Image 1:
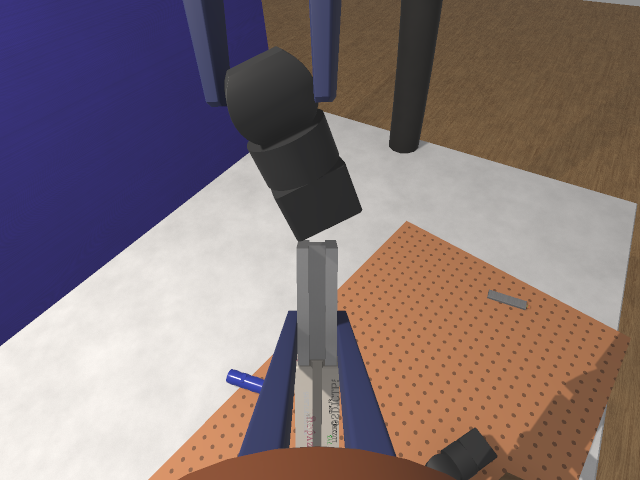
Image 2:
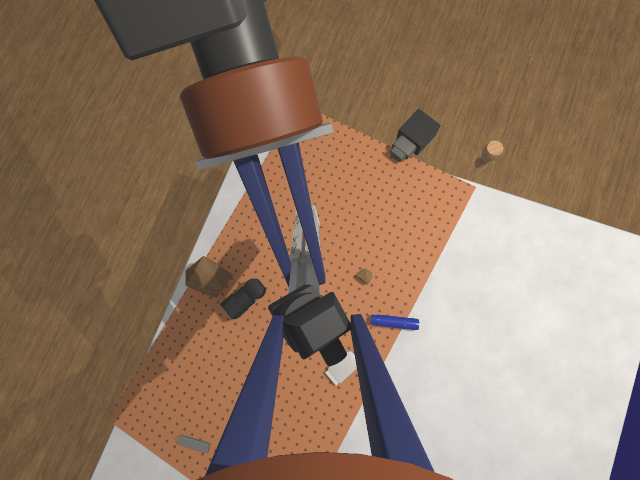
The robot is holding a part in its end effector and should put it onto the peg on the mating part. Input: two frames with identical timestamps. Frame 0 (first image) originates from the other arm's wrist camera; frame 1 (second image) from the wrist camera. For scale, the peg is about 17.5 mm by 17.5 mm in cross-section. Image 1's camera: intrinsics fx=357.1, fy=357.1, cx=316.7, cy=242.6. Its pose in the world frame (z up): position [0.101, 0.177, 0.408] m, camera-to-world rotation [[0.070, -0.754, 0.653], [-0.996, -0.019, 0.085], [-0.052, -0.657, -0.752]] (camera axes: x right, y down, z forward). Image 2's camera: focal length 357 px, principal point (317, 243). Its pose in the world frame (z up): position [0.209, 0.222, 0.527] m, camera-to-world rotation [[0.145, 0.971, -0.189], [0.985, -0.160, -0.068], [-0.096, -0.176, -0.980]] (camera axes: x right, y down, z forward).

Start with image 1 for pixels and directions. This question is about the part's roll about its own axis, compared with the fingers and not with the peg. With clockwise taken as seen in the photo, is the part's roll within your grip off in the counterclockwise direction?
Yes

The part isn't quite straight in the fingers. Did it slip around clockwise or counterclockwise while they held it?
It slipped around counterclockwise, 28 degrees.

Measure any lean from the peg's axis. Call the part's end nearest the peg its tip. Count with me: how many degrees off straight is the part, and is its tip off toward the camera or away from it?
27 degrees, away from the camera.

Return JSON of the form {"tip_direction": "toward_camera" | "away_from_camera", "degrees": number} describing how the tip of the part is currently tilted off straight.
{"tip_direction": "away_from_camera", "degrees": 27}

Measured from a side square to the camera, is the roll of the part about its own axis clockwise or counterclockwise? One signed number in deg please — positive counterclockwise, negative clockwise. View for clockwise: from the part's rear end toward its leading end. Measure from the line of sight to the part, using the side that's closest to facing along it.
2

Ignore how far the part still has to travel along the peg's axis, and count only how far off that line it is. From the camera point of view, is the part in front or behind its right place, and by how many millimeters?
In front, 6.2 mm

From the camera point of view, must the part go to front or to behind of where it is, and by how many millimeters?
To behind, 6.2 mm

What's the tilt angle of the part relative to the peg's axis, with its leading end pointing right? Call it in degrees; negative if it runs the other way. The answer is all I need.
21

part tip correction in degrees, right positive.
-21

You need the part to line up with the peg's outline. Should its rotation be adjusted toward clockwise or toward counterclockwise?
It should be adjusted toward clockwise.

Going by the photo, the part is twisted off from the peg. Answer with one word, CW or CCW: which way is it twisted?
CCW
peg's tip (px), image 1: (317, 243)
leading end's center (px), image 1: (321, 210)
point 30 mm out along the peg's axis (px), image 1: (317, 174)
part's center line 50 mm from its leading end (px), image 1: (268, 94)
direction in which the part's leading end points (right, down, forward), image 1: [0.36, 0.72, 0.59]
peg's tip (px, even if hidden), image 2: (304, 306)
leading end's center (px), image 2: (297, 314)
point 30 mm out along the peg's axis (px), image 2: (303, 337)
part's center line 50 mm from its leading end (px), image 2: (317, 324)
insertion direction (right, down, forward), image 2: [-0.01, -0.44, 0.90]
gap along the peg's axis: 15.6 mm
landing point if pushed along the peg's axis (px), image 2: (298, 299)
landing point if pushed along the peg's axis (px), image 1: (321, 246)

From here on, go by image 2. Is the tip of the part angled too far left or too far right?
Too far left

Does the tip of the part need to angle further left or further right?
Further right
